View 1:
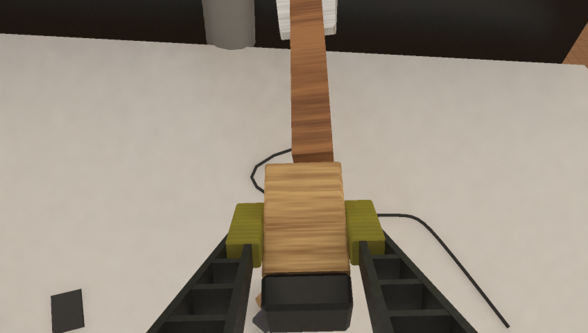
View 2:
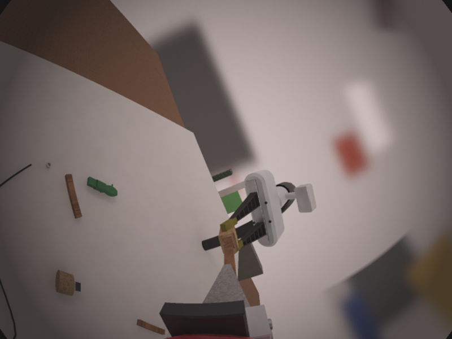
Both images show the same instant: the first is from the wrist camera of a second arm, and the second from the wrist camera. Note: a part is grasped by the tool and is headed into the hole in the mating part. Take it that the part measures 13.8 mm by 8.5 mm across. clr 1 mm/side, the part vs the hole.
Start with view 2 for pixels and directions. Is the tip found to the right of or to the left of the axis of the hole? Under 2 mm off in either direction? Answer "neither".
neither
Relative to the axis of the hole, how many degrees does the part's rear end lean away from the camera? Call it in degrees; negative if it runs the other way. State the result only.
-1
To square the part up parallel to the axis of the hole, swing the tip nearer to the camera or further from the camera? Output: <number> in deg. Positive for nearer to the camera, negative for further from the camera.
1
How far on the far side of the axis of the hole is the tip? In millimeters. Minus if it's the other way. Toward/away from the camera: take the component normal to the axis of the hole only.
-3.8
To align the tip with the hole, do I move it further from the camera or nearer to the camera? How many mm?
further, 3.8 mm
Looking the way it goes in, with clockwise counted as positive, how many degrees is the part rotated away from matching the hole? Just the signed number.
+5
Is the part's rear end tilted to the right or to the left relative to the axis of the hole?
right
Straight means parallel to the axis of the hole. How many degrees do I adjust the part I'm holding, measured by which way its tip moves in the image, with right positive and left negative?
2°
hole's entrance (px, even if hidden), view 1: [303, 180]
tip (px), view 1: [313, 160]
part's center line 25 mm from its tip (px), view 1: [310, 105]
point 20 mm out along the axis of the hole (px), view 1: [302, 135]
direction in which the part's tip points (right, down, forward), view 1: [0.01, 0.82, -0.58]
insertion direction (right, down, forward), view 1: [0.01, 0.80, -0.60]
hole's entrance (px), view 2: [228, 243]
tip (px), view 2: [228, 243]
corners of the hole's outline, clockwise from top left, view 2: [222, 238], [231, 236], [234, 248], [225, 250]
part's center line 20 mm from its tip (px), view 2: [229, 250]
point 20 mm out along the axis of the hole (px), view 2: [228, 250]
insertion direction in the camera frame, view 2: [0.02, 0.00, 1.00]
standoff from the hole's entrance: 7.3 mm
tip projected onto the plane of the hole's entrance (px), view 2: [228, 240]
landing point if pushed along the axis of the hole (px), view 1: [314, 177]
